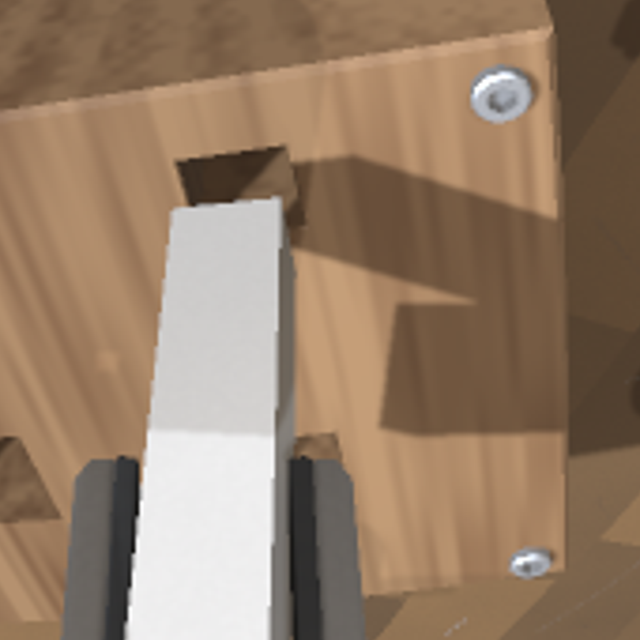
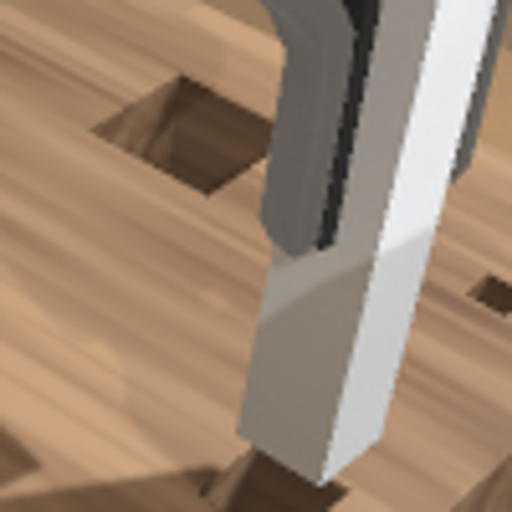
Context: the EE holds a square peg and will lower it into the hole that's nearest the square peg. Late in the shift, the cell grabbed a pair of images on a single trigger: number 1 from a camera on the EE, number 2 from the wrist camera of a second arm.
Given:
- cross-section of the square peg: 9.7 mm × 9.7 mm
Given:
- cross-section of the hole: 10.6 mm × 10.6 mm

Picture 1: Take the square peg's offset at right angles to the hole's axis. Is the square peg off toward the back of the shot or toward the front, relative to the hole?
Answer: Toward the front

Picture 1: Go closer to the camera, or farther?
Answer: Farther.

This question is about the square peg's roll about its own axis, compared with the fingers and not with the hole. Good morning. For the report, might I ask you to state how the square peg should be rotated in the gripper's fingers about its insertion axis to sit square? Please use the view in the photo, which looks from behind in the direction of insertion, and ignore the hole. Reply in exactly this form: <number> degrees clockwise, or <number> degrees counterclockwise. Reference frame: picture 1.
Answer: 11 degrees clockwise

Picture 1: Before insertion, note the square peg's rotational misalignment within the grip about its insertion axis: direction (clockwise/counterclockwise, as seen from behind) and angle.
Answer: Counterclockwise, 11°

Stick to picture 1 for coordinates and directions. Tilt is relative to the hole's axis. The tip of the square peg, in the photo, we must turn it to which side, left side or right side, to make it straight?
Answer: left

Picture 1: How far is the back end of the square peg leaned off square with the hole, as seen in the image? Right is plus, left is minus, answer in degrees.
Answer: -2°

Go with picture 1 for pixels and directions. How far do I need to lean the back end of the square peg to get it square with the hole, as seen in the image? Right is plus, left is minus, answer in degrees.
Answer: 2°
